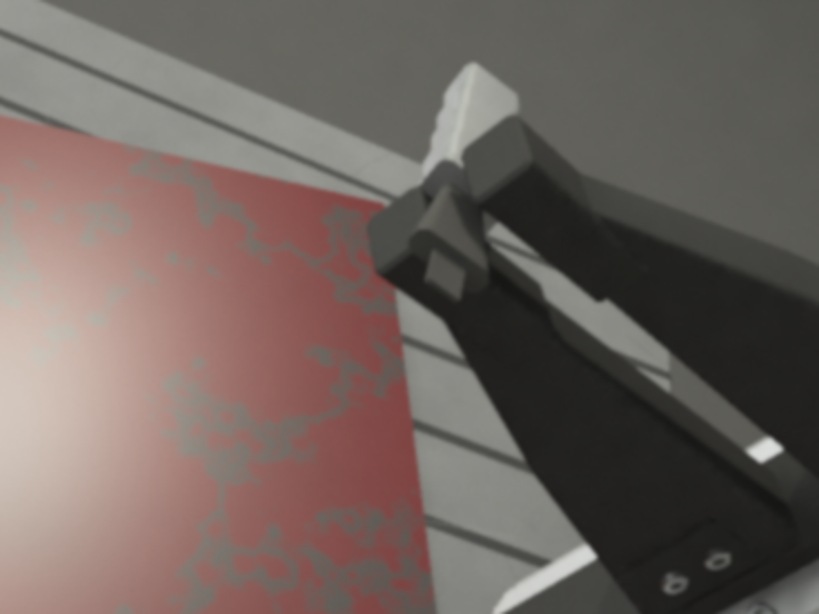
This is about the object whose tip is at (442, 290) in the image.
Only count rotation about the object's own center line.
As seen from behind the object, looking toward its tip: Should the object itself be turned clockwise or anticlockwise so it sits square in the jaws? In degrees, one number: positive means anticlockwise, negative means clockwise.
+13
